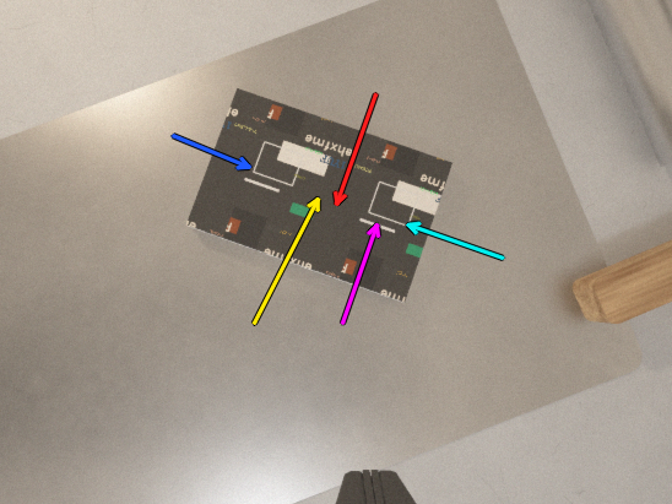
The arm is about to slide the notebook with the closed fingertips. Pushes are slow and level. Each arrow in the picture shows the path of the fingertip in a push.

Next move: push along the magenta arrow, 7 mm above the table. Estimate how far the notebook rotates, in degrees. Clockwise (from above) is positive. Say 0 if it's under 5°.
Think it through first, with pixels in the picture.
The push goes from (342, 322) to (376, 225).
In the picture, it goes mostly up.
The center of mass is at (319, 195).
The push's line passes right of the center of mass.
Pushing up, right of the center of mass, turns it counterclockwise.
Answer: -22
